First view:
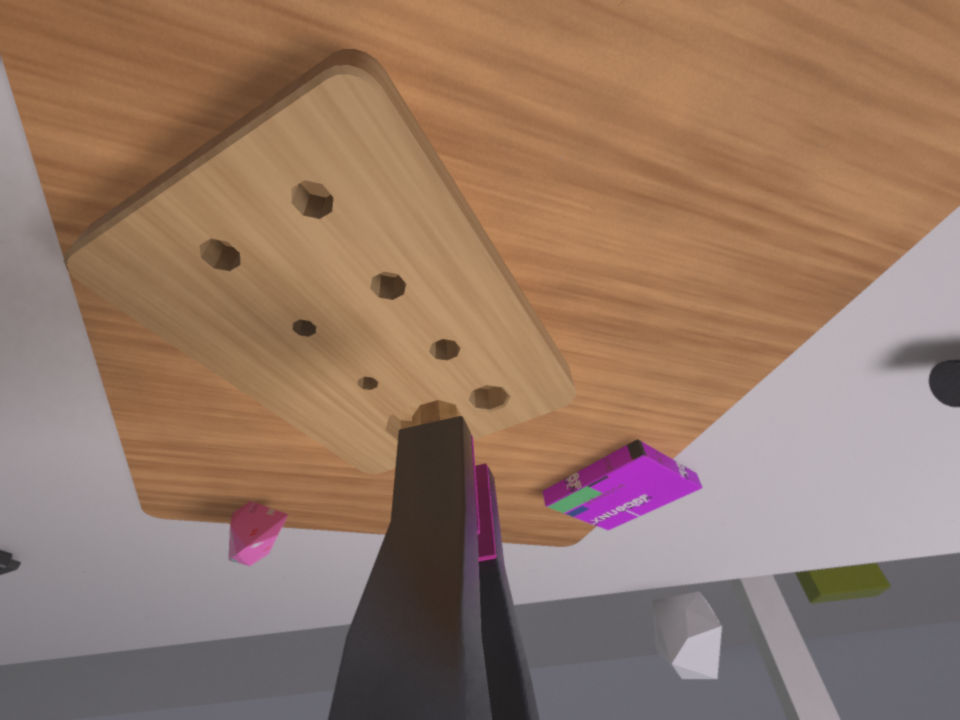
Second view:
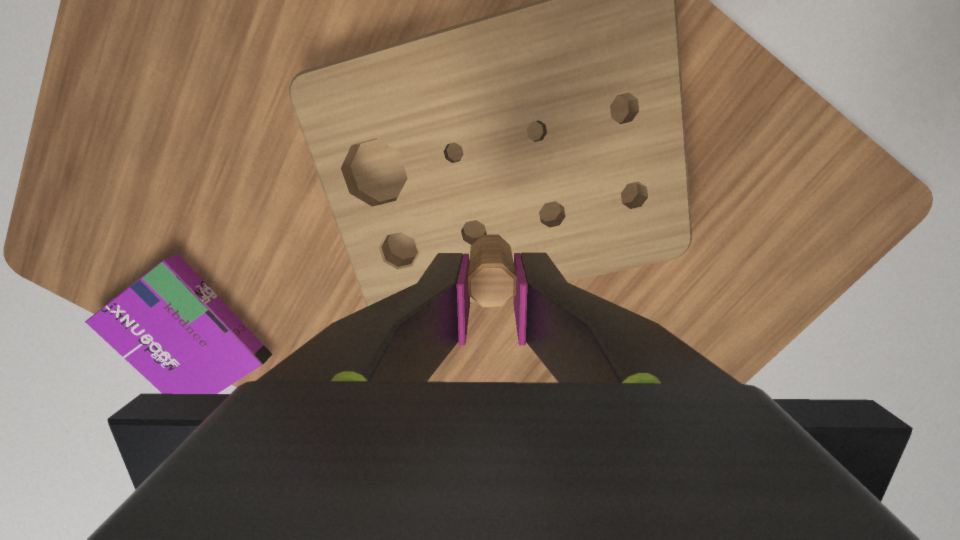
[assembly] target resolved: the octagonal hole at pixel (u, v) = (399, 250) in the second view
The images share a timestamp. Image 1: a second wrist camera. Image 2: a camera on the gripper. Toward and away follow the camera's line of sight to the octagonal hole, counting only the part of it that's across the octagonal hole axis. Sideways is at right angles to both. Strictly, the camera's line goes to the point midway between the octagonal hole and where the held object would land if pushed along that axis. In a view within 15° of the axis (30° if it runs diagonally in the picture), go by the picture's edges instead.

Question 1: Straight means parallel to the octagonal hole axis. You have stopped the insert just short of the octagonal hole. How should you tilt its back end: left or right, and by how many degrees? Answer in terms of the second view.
Left, 2°
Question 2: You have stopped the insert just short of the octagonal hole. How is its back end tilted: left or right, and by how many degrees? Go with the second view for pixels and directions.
Right, 2°
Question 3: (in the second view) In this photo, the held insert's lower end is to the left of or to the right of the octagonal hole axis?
Right
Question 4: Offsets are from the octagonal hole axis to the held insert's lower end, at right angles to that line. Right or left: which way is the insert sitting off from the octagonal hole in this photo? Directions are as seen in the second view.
right
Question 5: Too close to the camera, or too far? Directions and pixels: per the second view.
Too close.
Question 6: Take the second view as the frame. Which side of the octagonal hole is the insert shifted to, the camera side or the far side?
The camera side, 24 mm.
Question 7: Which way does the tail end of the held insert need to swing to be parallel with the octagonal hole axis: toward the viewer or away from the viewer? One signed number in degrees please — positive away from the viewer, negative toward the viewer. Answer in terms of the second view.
-3
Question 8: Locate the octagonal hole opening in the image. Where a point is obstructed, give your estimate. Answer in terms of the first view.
[488, 399]
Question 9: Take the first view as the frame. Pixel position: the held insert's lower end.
[436, 413]
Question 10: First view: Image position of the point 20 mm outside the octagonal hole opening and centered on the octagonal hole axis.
[493, 442]
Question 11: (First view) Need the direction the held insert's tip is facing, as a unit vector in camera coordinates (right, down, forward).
[-0.12, -0.70, 0.71]
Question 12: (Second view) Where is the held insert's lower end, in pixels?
[490, 252]
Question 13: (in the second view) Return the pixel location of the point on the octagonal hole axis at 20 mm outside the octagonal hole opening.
[387, 265]
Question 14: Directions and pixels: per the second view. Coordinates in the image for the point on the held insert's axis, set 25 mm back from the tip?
[492, 283]
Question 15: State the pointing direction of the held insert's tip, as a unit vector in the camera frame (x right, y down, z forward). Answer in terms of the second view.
[0.02, -0.39, 0.92]
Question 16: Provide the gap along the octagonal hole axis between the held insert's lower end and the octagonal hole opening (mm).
32 mm
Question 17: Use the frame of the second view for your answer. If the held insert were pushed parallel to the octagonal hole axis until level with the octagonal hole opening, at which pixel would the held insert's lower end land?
[490, 230]
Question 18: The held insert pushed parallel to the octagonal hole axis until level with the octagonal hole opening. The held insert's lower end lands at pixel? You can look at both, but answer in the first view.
[435, 337]
